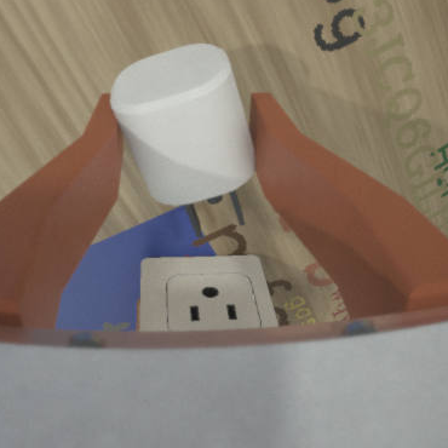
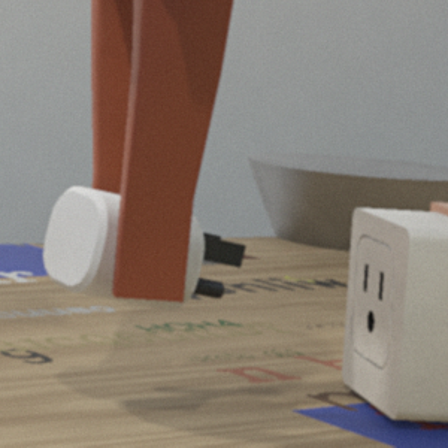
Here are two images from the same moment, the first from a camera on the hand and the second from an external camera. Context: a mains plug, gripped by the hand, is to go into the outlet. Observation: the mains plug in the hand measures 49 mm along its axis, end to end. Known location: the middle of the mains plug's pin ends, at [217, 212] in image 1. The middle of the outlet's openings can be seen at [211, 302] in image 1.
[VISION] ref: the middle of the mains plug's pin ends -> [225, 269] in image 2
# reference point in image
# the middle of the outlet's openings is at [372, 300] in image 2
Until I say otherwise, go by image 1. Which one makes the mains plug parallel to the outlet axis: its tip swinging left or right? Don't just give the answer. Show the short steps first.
Tip at [217, 212]
30 mm back along its center line: [189, 134]
If it were straight, that would be at [222, 119]
The difference has a component of 31.7 px left
At about 3.73 px/mm, that's 31.7 / 3.73 = 8.5 mm
Its rear end leans asin(8.5 / 30) = 16° that way, so its tip points right
=> Left
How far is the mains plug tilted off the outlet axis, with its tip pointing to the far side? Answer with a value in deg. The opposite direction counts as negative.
13
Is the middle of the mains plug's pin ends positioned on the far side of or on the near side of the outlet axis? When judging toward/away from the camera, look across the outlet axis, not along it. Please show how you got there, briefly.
Image 1: tip at [217, 212], outlet at [211, 302]
Image 2: tip at [225, 269], outlet at [372, 300]
Let g be the gap along the axis, d the offset away from image 1's camera, and s the offset to the right in image 1
s ≈ 0.1 mm
In image 1 it looks 26.8 mm out along the axis: 0.74 g + 0.67 d = 26.8
In image 2 it looks -6.2 mm across the axis (down is positive): 0.95 d - 0.3 s = -6.2
Solving: g = 42.1 mm, d = -6.5 mm
=> Near side
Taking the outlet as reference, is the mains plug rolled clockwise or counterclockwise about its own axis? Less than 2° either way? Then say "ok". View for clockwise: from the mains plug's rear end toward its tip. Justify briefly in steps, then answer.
Across its tip, its midline runs from [194, 219] to [240, 206]
Matched to the outlet, that would run from [194, 219] to [240, 206]
So it's rolled about 0°
=> ok
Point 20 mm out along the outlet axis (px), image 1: [214, 258]
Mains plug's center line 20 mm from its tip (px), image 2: [164, 257]
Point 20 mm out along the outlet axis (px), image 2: [301, 296]
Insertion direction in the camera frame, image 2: [1.00, 0.06, 0.08]
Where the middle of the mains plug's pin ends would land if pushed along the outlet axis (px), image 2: [374, 277]
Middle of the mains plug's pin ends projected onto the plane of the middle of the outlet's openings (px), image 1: [211, 315]
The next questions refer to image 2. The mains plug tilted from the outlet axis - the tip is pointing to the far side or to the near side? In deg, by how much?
20° to the far side
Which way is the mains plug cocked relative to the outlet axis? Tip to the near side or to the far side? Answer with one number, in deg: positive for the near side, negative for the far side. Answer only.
-20
